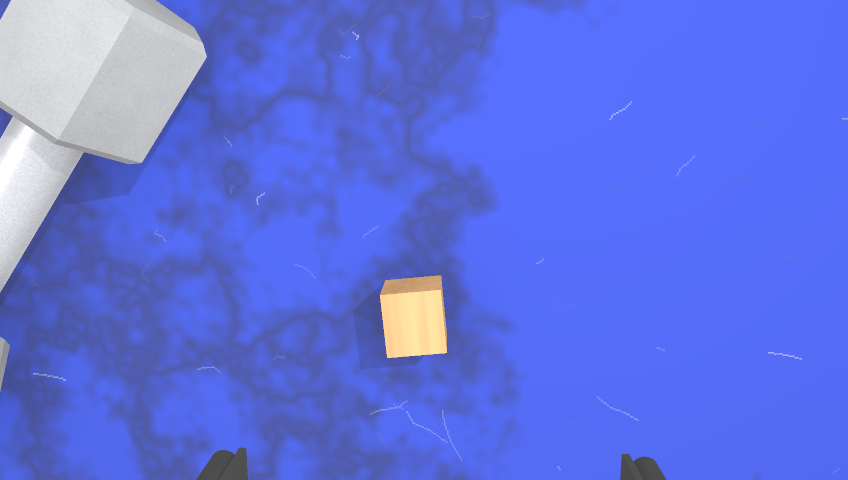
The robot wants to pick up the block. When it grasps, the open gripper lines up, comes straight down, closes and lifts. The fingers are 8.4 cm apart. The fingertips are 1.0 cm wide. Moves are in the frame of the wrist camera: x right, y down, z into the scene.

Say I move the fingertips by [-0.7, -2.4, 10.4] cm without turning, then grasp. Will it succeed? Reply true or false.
true

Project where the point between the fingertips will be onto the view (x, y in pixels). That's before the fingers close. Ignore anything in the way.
[411, 313]

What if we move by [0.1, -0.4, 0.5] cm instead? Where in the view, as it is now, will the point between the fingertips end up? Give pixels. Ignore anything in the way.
[438, 445]

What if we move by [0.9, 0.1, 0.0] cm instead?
[472, 476]
